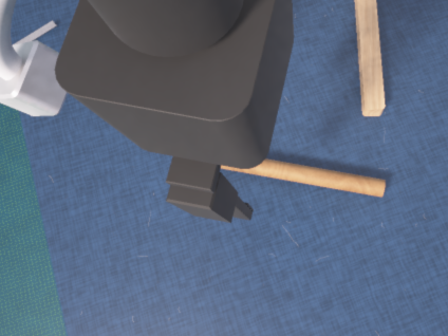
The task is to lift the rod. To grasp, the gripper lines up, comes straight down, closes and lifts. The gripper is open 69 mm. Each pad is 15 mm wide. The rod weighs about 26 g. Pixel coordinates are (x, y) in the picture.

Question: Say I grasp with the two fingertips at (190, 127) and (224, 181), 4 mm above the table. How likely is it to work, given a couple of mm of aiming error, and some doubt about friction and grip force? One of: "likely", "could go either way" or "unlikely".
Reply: could go either way
